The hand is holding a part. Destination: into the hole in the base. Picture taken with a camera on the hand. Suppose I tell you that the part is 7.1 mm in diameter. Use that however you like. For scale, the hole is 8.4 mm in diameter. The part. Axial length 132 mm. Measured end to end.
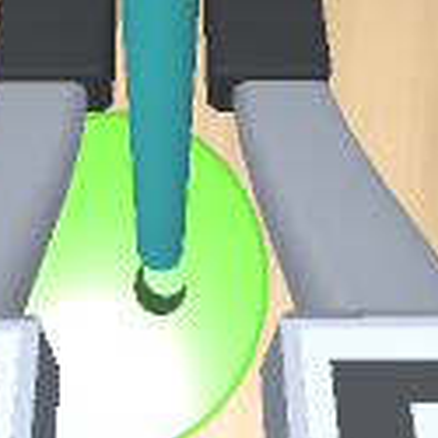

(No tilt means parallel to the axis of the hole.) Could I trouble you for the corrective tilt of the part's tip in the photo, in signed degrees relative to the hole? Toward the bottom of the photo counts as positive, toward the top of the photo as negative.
-20°

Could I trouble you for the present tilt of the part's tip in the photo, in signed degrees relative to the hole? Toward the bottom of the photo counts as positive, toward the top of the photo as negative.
+20°

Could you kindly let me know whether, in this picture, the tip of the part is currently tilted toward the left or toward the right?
The tip is tilted toward the left.

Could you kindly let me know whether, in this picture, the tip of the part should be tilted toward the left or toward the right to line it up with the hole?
The tip should be tilted toward the right.

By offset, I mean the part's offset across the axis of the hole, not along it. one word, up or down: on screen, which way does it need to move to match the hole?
down
